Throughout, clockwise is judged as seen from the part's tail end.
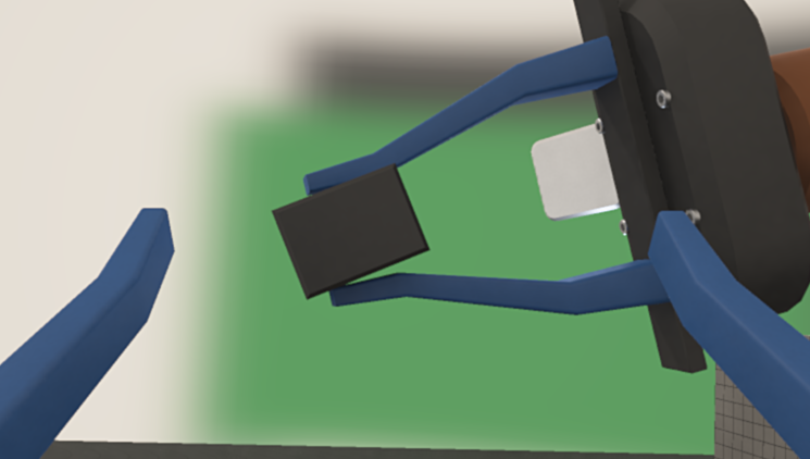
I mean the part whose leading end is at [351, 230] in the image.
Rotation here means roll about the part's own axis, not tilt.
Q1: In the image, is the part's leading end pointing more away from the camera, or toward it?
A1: toward

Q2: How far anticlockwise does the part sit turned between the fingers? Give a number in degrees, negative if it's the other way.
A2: -9

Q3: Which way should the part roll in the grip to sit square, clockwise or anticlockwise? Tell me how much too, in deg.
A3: 9° anticlockwise
